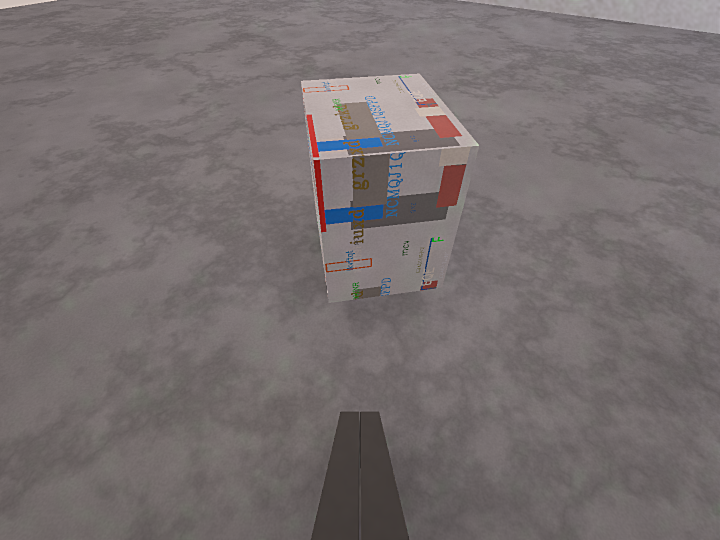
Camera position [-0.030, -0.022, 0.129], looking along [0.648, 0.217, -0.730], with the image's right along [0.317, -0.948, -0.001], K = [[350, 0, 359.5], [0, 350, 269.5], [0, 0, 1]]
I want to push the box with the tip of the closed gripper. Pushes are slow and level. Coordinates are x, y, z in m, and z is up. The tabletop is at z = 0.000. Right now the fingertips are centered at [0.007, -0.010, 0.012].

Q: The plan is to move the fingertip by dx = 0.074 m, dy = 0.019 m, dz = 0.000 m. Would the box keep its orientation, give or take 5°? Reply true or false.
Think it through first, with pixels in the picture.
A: The push goes from [359, 431] to [371, 261].
In the picture, it goes mostly up.
The center of mass is at [374, 188]. Projected to the push's height, it's at [372, 228].
The push's line passes through the center of mass.
Pushing up, through the center of mass, slides it with almost no turn.
Answer: true

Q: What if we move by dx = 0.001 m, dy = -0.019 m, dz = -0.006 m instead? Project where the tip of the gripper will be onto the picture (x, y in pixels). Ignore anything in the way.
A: [415, 452]

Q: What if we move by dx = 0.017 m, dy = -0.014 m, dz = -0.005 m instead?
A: [413, 401]
